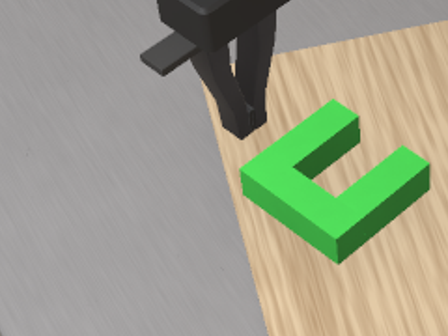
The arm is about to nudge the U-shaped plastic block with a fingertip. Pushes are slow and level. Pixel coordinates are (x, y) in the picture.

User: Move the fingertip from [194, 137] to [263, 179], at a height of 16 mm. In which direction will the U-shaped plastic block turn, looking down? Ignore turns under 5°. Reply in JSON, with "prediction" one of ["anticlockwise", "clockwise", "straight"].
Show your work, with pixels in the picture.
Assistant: In the picture, it goes mostly right.
The center of mass is at [329, 184]. Projected to the push's height, it's at [328, 179].
The push's line passes below the center of mass.
Pushing right, below the center of mass, turns it counterclockwise.
Answer: {"prediction": "anticlockwise"}
